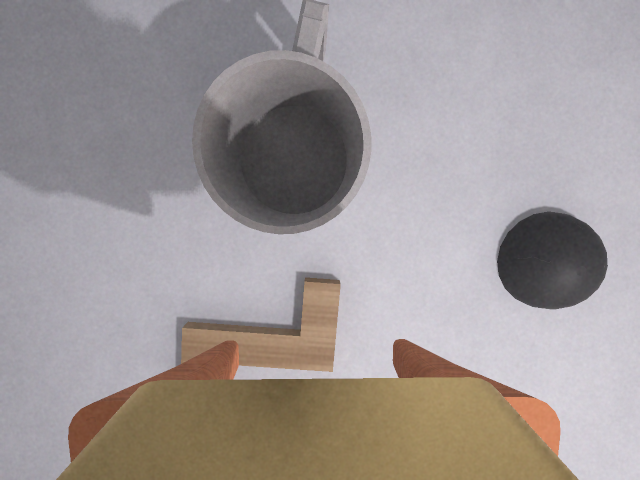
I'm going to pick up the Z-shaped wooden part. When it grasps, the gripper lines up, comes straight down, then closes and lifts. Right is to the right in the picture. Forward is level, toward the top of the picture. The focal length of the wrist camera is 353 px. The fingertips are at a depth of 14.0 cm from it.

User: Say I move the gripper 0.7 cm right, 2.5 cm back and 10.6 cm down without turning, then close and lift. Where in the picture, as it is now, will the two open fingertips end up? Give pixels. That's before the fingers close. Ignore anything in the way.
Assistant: (282, 317) and (368, 317)

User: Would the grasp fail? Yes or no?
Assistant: No

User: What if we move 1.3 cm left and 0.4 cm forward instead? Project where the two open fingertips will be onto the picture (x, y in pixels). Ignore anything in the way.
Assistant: (205, 345) and (360, 343)

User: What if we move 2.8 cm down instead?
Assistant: (251, 327) and (380, 326)

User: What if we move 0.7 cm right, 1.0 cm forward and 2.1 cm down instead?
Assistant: (263, 311) and (398, 310)

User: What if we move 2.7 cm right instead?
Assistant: (306, 353) and (459, 352)

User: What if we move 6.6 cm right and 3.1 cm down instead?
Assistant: (389, 323) and (514, 322)

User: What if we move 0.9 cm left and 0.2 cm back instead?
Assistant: (216, 358) and (370, 357)

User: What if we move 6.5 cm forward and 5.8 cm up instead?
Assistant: (169, 185) and (461, 184)
